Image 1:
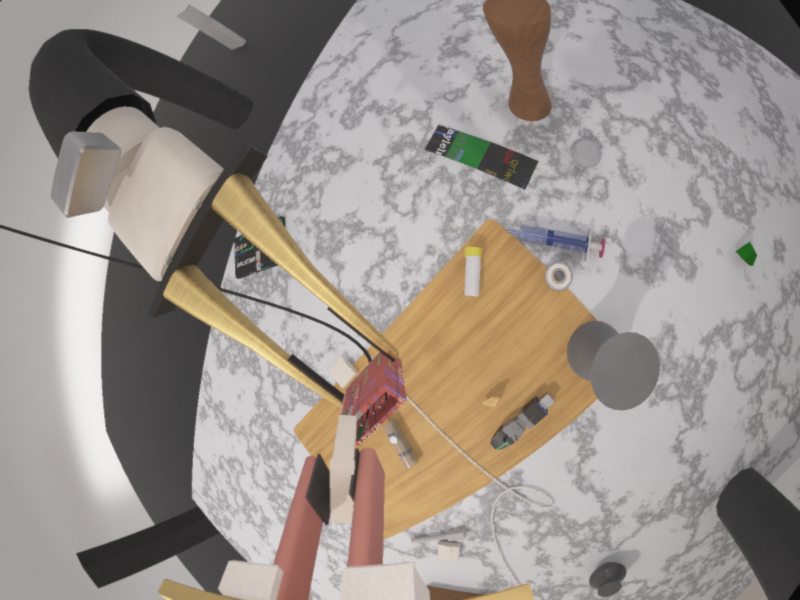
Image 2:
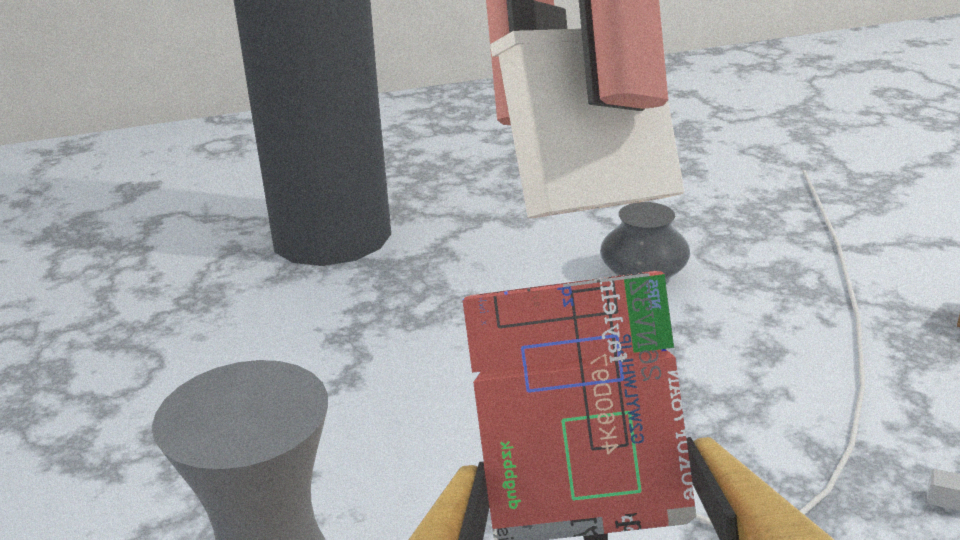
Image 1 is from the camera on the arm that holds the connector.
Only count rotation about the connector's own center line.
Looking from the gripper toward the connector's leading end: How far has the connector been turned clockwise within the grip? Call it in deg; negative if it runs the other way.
21

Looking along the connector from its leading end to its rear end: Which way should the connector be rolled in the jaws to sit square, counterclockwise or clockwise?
clockwise
